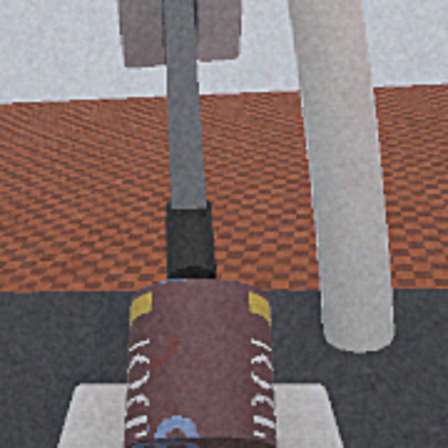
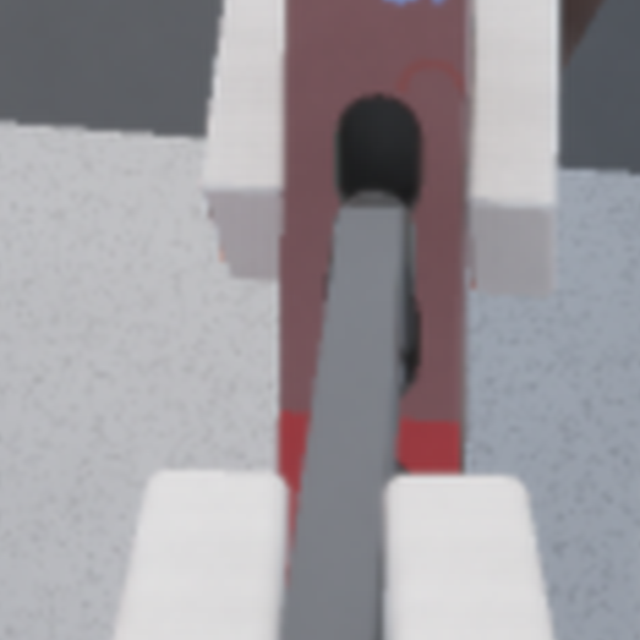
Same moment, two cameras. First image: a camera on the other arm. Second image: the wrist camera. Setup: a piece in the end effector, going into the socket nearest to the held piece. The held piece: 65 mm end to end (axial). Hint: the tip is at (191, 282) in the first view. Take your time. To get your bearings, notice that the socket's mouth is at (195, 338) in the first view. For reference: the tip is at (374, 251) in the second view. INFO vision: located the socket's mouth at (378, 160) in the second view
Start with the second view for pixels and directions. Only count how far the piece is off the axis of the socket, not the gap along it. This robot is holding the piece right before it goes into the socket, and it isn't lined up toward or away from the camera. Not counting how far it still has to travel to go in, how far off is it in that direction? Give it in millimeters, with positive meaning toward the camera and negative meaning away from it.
-4.5 mm
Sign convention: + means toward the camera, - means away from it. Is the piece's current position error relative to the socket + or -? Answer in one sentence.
The error is -.
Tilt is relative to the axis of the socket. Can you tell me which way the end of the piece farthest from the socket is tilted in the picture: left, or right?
Right
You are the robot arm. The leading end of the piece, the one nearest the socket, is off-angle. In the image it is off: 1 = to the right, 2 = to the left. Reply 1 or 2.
2
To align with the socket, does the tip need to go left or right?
left
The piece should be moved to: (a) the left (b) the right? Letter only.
a
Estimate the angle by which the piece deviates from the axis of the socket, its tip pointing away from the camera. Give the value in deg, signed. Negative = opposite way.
-3
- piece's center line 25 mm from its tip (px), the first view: (184, 133)
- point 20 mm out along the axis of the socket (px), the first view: (196, 195)
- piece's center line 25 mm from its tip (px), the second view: (360, 401)
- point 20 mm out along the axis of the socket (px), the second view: (355, 238)
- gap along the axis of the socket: 9.2 mm
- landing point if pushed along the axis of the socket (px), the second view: (383, 214)
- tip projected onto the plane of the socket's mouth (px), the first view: (191, 350)
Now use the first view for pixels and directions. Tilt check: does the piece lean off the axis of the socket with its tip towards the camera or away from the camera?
towards
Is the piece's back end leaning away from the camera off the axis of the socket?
yes
